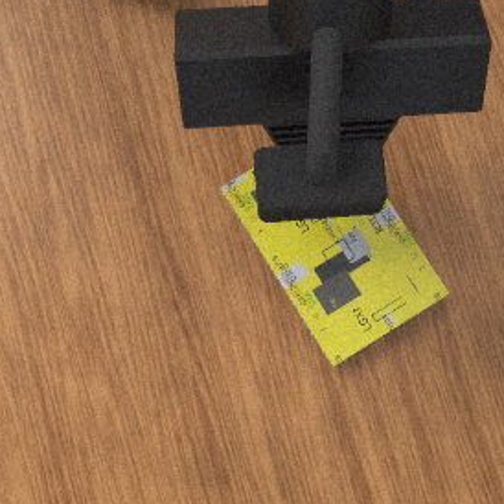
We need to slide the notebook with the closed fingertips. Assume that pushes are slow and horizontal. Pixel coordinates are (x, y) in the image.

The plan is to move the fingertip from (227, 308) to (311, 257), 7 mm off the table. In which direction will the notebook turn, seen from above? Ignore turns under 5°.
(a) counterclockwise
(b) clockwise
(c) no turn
c
